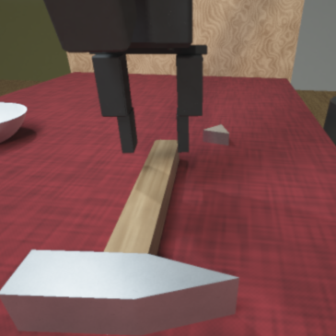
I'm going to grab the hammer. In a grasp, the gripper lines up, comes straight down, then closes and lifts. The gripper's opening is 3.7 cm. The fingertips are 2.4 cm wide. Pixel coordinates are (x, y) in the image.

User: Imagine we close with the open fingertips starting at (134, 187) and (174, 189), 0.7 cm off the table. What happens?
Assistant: It swings in the fingers, since they grip too far from its center of mass.
